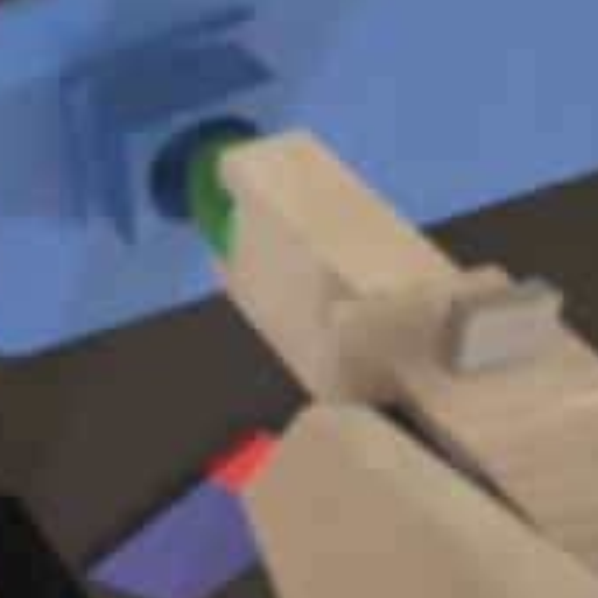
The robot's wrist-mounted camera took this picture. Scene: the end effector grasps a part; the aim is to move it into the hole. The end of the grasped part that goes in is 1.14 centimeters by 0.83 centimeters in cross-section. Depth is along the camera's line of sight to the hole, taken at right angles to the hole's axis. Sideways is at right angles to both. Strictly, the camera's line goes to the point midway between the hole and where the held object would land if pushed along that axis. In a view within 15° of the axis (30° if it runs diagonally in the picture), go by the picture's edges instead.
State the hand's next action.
Tilt the part's back end 2 degrees farther from the camera, pivoting on its tip. Twist it 5 degrees counterclockwise, as seen from its back end. Move the part 1 mm left and 2 mm farther from the camera. Then push it straight in.

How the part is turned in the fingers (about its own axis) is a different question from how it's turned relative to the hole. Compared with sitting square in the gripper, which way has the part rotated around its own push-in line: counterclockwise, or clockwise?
It has rotated counterclockwise, by 24 degrees.

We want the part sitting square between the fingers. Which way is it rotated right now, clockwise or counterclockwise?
Right now it's rotated counterclockwise, by 24°.

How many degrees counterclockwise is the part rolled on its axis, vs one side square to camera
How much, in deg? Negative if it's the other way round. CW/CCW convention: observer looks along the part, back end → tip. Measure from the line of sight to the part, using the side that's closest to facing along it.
-30

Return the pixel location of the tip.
(220, 168)

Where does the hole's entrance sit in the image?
(205, 172)

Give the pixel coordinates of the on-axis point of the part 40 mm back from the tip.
(515, 477)

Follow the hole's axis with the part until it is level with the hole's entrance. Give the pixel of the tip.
(208, 156)
